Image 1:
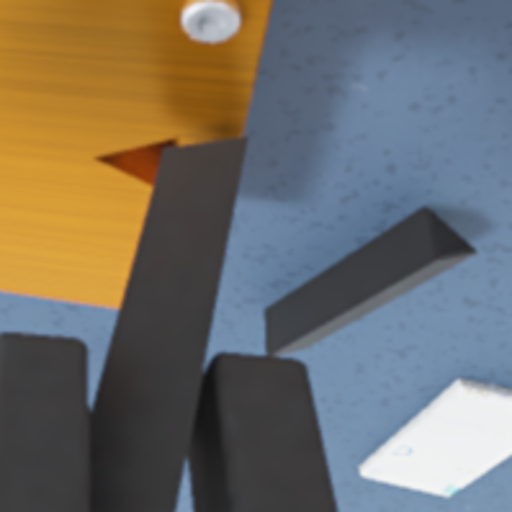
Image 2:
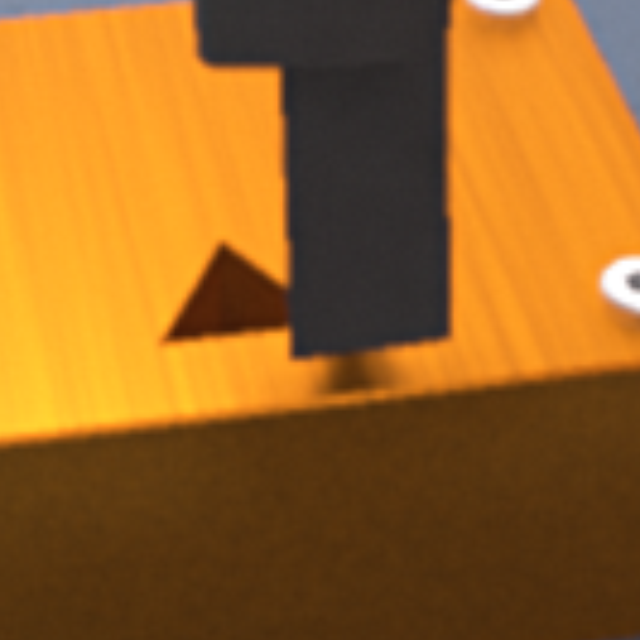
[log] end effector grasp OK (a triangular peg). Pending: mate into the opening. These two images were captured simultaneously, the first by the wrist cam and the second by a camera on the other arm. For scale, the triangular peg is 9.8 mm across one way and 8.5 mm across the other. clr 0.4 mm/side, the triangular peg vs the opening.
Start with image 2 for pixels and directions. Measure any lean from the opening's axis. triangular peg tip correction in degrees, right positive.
-2
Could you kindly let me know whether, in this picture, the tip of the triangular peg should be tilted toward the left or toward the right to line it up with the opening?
The tip should be tilted toward the left.
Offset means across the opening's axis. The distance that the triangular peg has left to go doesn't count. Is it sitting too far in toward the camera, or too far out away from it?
Too far in toward the camera
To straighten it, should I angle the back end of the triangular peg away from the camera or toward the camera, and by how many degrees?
Toward the camera, 9 degrees
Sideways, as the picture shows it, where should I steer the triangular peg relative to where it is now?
Further left
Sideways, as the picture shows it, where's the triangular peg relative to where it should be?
Too far right
